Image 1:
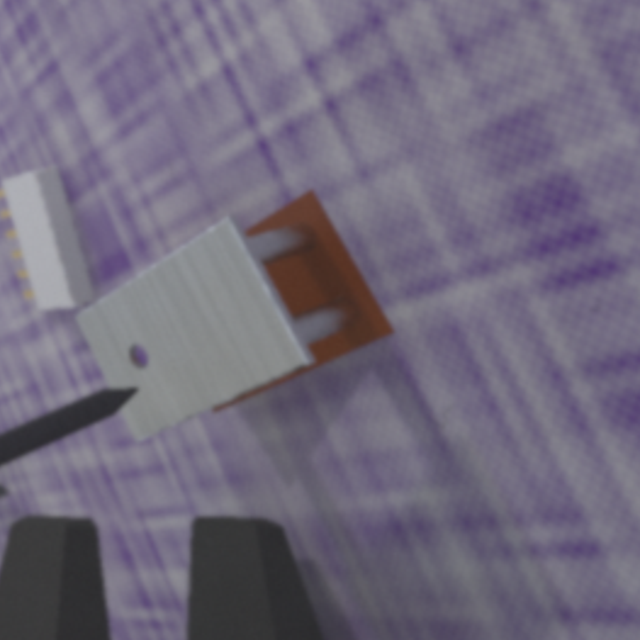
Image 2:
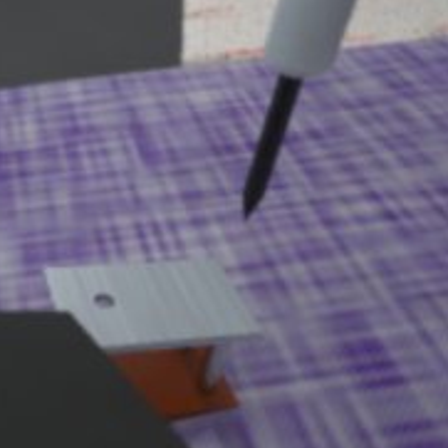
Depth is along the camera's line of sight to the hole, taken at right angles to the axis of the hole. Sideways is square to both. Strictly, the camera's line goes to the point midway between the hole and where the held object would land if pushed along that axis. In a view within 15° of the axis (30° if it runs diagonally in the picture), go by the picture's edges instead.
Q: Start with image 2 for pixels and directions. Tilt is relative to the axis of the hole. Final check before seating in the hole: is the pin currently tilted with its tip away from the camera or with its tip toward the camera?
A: It is tilted with its tip 3° away from the camera.
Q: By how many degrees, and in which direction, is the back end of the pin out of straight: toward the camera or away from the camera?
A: 3°, toward the camera
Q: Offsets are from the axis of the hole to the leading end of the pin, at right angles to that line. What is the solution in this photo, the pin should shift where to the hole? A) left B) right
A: A
